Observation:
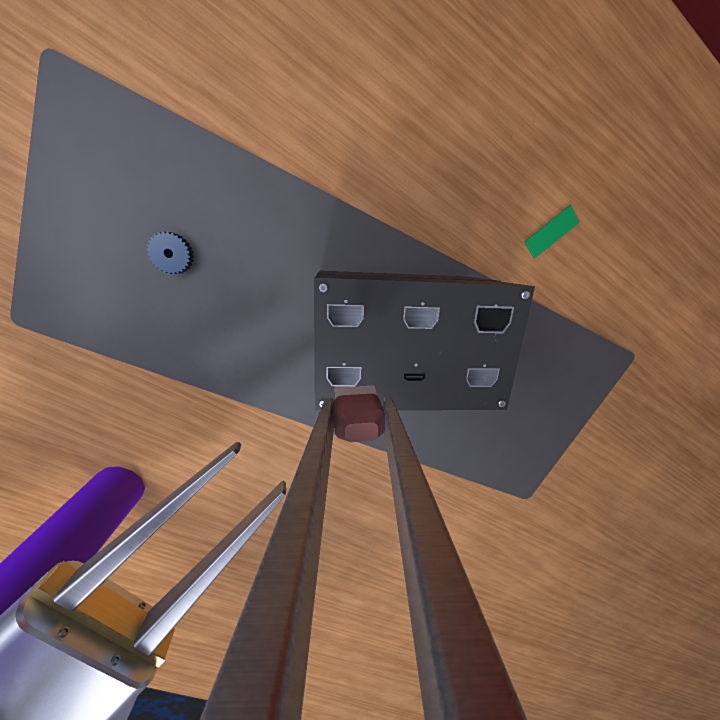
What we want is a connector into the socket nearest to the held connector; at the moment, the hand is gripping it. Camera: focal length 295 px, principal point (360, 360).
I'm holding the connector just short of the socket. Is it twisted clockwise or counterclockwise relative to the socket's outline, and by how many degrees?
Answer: Counterclockwise, 3 degrees.
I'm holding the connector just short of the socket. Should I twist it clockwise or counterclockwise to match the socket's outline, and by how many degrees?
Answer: Clockwise, 3 degrees.
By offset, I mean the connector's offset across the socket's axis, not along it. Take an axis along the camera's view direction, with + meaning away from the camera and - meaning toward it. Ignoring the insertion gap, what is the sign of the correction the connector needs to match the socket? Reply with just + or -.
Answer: +
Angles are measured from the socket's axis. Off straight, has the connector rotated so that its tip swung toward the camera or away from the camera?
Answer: Toward the camera
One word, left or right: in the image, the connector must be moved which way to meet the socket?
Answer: left
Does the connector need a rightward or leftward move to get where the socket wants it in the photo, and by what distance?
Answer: Leftward, 4.8 mm
